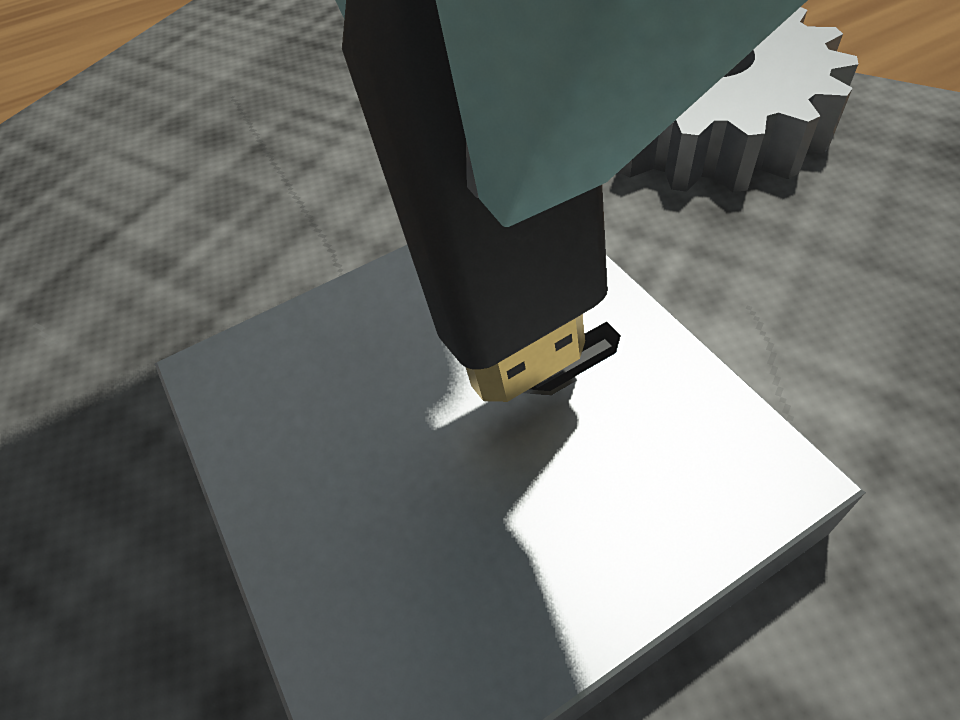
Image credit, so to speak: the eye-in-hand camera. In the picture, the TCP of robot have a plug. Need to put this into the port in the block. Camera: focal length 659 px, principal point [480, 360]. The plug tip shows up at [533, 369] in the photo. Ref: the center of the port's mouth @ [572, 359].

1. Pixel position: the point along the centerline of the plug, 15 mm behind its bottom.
[514, 270]
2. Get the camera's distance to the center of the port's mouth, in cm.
8.1 cm
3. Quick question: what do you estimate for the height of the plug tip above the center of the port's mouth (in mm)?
4 mm
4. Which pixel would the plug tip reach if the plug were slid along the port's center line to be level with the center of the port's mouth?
[533, 388]
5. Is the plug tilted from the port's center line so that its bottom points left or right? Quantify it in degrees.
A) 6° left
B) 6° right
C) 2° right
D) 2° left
B
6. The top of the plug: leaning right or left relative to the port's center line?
left
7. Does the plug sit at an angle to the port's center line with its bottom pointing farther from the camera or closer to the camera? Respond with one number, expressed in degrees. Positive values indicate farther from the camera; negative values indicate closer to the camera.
-4
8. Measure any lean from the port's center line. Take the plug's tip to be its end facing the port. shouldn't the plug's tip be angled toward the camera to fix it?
no
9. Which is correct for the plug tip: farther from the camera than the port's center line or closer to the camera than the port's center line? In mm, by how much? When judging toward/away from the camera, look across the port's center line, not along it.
closer, 4 mm
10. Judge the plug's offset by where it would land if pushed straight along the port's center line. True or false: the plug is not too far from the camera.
True
